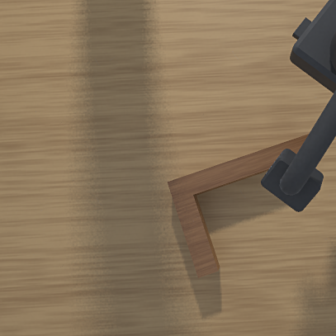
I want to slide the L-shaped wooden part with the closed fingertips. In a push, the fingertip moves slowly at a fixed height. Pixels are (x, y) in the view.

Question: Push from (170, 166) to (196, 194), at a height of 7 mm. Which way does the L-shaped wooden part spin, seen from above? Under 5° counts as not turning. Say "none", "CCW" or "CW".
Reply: CCW
